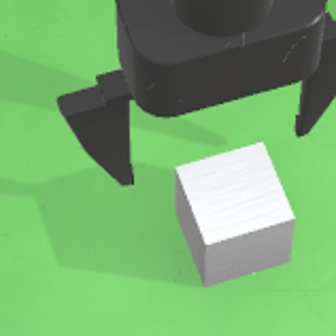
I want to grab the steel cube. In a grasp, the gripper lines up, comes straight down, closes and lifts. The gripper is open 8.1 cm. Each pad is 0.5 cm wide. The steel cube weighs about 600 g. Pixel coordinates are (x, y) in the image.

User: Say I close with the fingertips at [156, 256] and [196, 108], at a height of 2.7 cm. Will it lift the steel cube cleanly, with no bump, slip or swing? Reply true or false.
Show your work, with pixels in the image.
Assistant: Way in: clear.
The fingers overlap it by 1.6 cm from their tips.
They meet a corner or a slope.
That's too steep for friction to hold.
Answer: false
